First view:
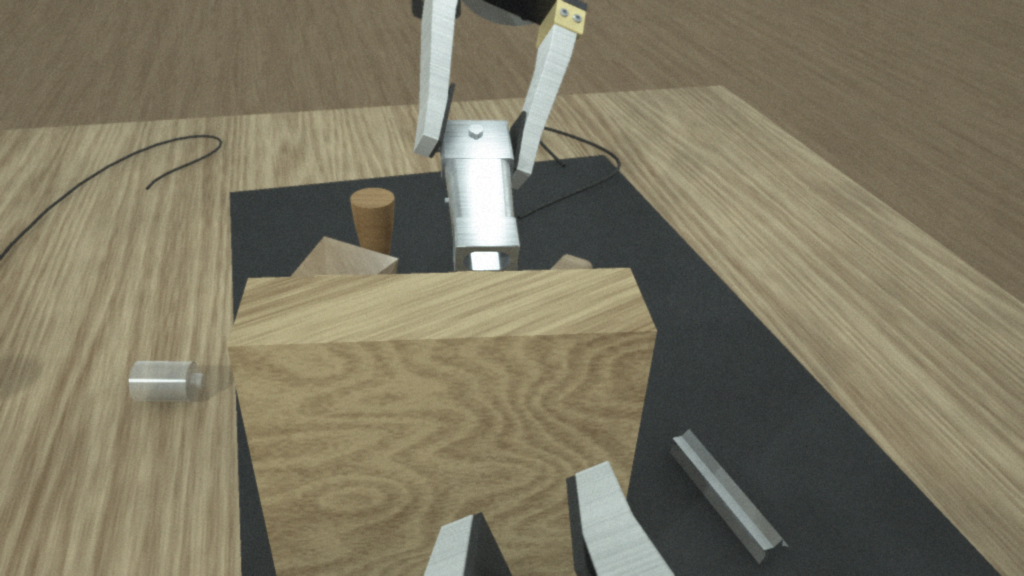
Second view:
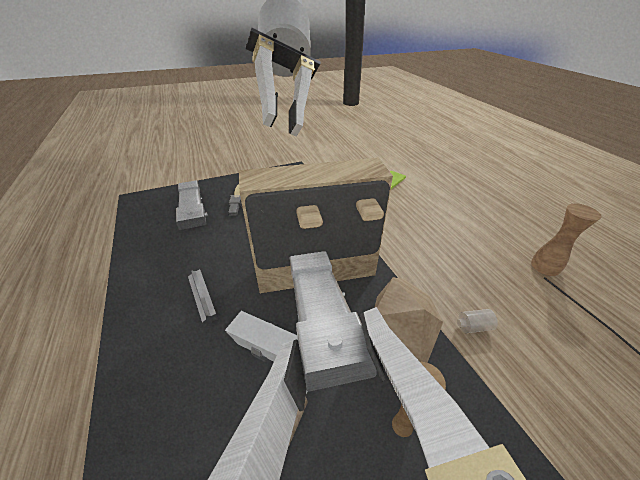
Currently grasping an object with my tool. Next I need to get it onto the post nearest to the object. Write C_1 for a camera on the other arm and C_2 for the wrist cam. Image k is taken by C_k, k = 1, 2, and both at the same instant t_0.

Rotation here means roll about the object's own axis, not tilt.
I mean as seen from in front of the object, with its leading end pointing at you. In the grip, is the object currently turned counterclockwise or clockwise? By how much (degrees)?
counterclockwise, 21 deg
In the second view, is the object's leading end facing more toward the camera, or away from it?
away
